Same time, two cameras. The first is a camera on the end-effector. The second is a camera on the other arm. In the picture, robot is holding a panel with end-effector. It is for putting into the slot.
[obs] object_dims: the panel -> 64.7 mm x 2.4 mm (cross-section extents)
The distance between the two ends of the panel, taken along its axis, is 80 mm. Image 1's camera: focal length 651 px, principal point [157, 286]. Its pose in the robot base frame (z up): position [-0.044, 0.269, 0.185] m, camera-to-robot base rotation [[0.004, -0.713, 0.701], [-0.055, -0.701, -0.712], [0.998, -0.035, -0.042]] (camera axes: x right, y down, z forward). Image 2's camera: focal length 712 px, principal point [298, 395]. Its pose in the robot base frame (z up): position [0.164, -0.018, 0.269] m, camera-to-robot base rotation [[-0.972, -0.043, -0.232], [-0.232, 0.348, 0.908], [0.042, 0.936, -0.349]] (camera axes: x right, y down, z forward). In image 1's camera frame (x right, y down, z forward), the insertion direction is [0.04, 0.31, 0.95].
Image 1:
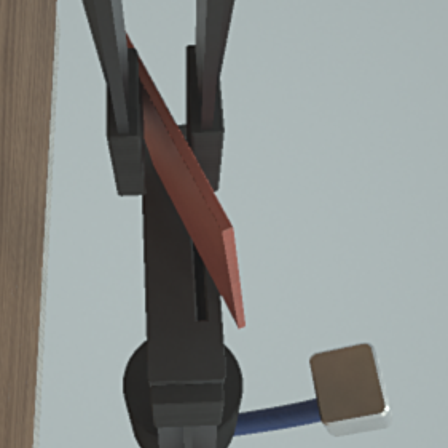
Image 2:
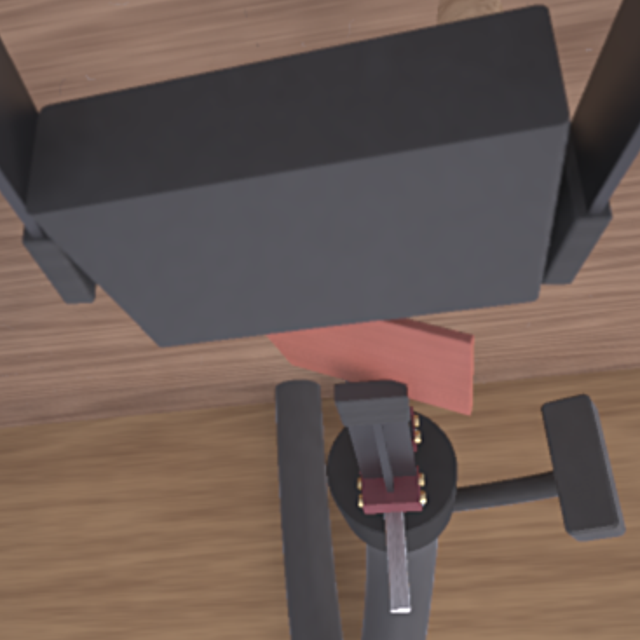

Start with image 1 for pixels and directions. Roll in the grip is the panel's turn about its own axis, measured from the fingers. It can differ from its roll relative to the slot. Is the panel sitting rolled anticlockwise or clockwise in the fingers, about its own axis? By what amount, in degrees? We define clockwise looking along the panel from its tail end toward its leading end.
22 degrees anticlockwise

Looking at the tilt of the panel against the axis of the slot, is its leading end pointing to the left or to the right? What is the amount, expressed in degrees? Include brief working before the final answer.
Leading end at [197, 241]
50 mm back along its center line: [177, 170]
If it were straight, that would be at [201, 167]
The difference has a component of 23.8 px to the left
At about 3.93 px/mm, that's 23.8 / 3.93 = 6.1 mm
Its tail end leans asin(6.1 / 50) = 7° that way, so its leading end points to the right
=> 7 degrees right

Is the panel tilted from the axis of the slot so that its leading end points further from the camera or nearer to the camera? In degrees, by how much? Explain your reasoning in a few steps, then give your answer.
Leading end at [197, 241]
50 mm back along its center line: [177, 170]
If it were straight, that would be at [201, 167]
The difference has a component of 2.9 px nearer to the camera
At about 3.54 px/mm, that's 2.9 / 3.54 = 0.8 mm
Its tail end leans asin(0.8 / 50) = 1° that way, so its leading end points further from the camera
=> 1 degree further

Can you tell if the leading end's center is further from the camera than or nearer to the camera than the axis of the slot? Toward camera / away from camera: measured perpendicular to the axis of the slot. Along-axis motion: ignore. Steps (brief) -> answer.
Image 1: leading end at [197, 241], slot at [196, 224]
Image 2: leading end at [339, 305], slot at [309, 305]
Let g be the gap along the axis, d the offset away from image 1's camera, and s the offset to the right in image 1
s ≈ 0.7 mm
In image 1 it looks -5.4 mm out along the axis: 0.4 g + 0.92 d = -5.4
In image 2 it looks 3.0 mm out along the axis: 0.5 g - 0.21 d + 0.84 s = 3.0
Solving: g = 2.0 mm, d = -6.7 mm
=> Nearer

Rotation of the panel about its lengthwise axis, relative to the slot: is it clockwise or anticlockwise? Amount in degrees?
22 degrees anticlockwise
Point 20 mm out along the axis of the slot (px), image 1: [197, 198]
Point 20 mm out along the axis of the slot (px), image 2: [325, 340]
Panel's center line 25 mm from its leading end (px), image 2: [354, 337]
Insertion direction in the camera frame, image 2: [-0.23, -0.35, -0.91]
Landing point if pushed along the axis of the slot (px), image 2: [337, 301]
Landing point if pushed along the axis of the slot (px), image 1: [197, 244]
